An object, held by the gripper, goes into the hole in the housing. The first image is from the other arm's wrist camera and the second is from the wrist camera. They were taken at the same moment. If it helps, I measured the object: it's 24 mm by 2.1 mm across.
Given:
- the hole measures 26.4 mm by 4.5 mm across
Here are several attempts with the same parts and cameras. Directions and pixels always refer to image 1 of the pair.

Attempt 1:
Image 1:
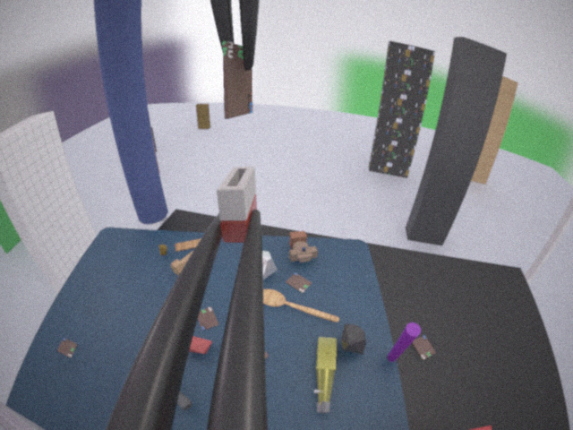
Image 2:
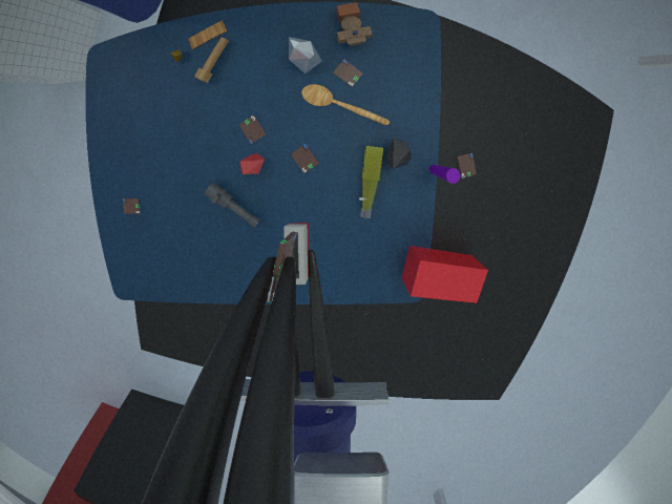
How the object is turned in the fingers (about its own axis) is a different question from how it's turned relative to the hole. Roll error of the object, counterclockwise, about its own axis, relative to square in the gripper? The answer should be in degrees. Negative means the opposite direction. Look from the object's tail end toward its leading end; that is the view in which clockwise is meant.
-16
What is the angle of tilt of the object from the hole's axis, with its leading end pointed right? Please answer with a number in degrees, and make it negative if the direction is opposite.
0
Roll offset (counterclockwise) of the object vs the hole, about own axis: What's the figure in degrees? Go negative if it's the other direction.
-16
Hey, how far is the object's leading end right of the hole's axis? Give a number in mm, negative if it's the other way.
2.6
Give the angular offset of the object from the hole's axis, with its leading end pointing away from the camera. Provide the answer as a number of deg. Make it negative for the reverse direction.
1
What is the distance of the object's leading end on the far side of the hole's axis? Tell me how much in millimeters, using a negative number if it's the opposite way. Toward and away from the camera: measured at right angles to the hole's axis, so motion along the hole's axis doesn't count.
4.6
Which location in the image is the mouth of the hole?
(237, 176)
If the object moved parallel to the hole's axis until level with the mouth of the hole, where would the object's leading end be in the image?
(242, 173)
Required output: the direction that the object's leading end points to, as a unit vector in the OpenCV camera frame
[-0.01, 0.88, 0.47]

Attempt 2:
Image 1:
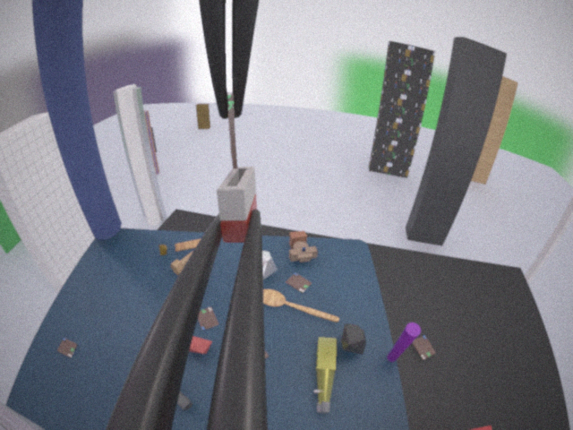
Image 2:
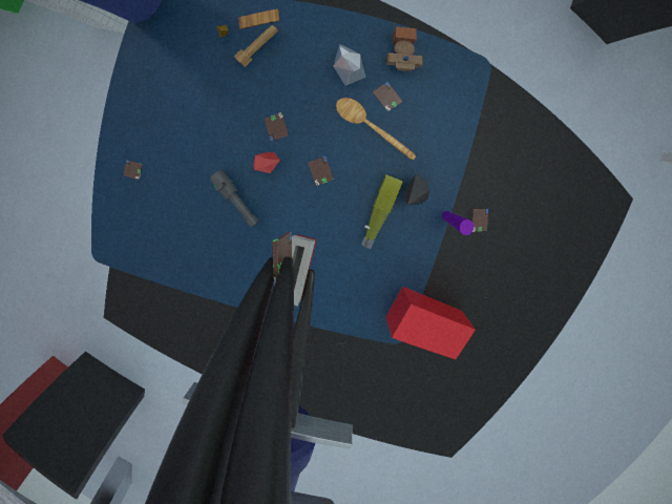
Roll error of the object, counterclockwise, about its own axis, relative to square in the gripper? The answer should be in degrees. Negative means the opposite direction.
0
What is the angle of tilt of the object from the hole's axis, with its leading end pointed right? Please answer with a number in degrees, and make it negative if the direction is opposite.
0
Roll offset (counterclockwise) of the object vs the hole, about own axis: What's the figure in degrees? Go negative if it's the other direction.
15
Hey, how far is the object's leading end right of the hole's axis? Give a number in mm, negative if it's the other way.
-1.2
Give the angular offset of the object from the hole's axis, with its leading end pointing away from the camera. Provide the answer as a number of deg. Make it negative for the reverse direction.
4
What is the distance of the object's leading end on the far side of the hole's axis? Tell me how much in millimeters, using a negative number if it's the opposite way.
8.1
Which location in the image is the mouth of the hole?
(237, 176)
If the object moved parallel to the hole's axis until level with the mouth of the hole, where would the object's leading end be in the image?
(234, 171)
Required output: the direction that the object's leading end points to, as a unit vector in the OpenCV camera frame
[-0.01, 0.85, 0.52]

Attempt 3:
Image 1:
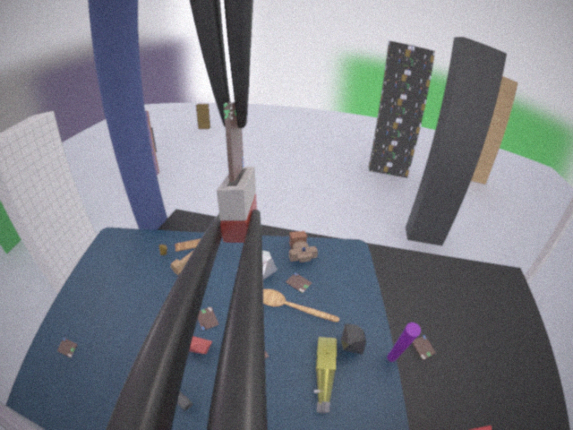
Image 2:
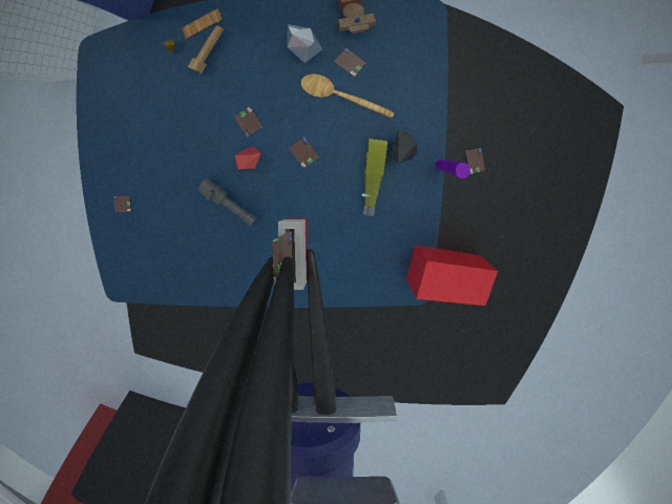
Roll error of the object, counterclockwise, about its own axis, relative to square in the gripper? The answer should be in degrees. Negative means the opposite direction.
0
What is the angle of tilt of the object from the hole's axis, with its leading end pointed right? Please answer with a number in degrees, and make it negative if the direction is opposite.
0
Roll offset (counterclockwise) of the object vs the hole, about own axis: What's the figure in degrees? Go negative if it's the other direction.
0
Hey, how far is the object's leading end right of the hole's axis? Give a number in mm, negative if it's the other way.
0.0
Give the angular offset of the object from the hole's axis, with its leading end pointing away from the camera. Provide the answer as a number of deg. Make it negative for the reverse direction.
0
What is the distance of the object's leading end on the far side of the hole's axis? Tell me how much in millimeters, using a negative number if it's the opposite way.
0.0
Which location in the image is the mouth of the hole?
(237, 176)
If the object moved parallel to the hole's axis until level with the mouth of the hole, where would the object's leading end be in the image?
(237, 176)
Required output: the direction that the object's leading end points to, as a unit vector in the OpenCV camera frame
[0.00, 0.89, 0.46]

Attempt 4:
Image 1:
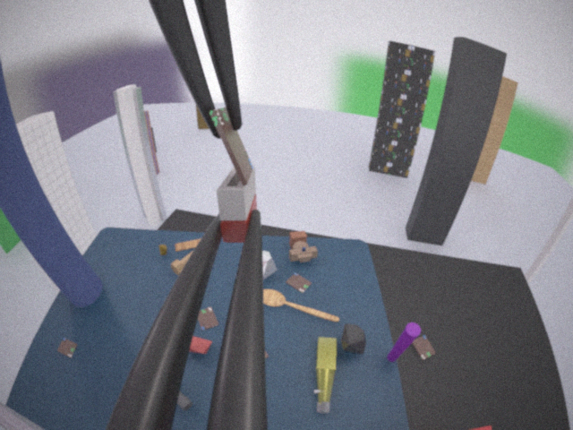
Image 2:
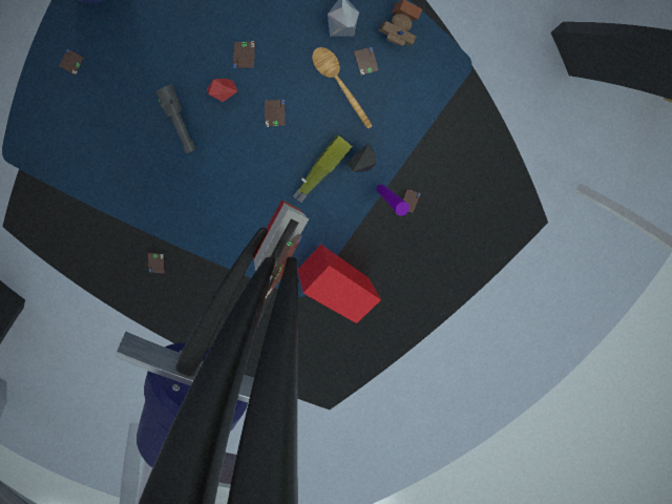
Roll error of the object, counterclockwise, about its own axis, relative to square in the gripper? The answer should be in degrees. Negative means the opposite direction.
-28
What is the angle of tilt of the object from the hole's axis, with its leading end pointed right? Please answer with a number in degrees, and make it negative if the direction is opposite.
20
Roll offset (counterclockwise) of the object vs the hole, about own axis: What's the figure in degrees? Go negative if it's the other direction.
2
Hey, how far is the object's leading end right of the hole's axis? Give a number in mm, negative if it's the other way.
5.0
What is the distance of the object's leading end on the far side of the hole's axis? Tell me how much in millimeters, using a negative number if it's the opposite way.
-4.4
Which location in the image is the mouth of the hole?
(237, 176)
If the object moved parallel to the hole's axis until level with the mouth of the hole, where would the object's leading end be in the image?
(248, 178)
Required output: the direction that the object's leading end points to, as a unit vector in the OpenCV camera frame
[0.35, 0.83, 0.44]

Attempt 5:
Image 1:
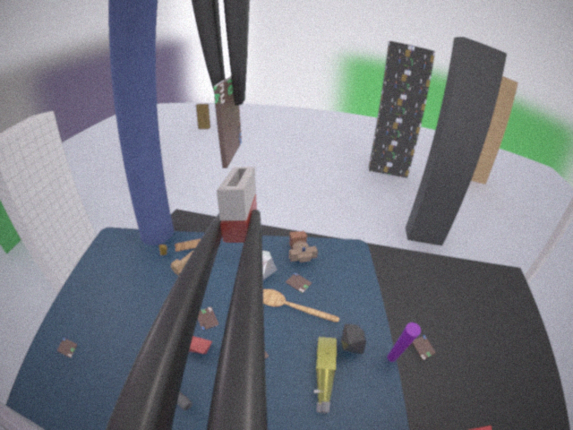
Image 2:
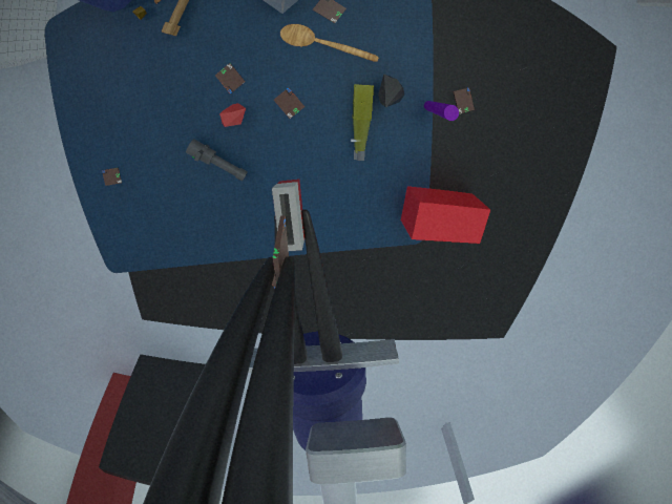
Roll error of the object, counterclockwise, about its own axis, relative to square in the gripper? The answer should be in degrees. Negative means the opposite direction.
-1
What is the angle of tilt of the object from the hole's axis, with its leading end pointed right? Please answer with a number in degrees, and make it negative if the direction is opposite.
2
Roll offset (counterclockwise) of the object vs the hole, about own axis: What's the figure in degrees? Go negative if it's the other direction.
-4
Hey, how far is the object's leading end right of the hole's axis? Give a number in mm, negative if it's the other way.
-1.4
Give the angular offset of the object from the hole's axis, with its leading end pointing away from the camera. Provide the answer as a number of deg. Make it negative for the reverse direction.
14
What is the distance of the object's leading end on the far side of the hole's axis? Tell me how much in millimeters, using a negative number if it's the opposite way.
-5.4
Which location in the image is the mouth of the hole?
(237, 176)
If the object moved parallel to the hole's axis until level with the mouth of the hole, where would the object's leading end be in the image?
(234, 180)
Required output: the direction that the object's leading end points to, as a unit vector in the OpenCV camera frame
[-0.03, 0.75, 0.66]
